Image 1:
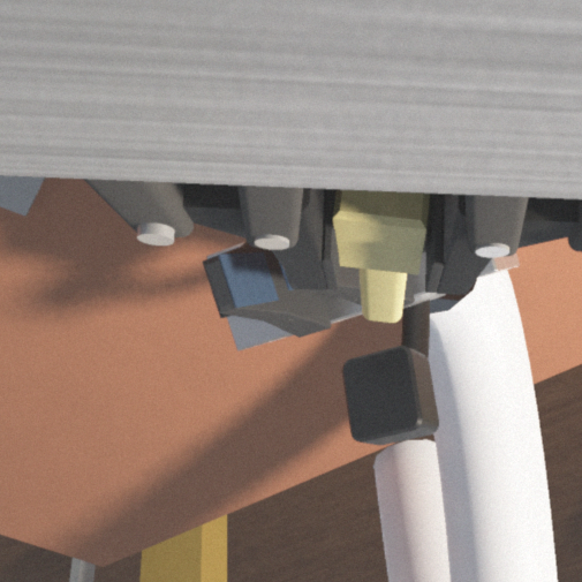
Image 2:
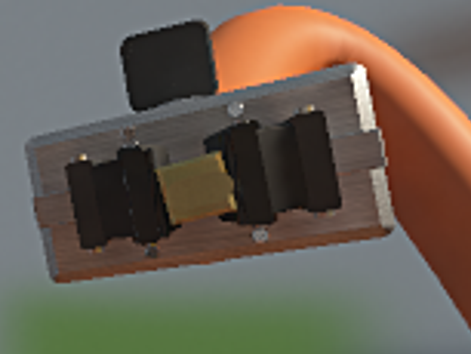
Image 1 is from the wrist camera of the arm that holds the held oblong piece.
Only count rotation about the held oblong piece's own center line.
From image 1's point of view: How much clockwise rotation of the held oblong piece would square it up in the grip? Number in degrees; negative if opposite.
-5
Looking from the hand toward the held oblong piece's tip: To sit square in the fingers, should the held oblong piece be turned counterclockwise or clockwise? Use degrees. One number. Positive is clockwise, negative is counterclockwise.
-5
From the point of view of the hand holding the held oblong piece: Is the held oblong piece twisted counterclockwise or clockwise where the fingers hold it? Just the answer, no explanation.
clockwise
